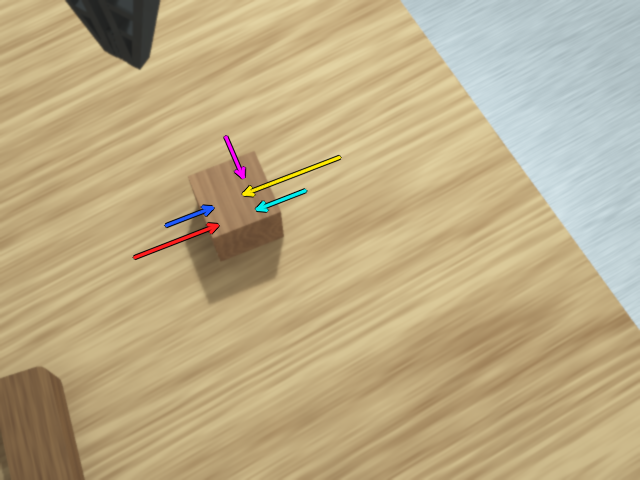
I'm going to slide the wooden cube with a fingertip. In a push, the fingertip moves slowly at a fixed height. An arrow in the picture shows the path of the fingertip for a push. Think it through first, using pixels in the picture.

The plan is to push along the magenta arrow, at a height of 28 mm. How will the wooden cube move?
Center of mass: (237, 207)
Path: (225, 137) to (242, 177)
Looking along the push, its line passes 8 mm left of the center of mass.
Pushing on the left turns it clockwise.
Answer: It slides, and turns clockwise by about 25° (seen from above).
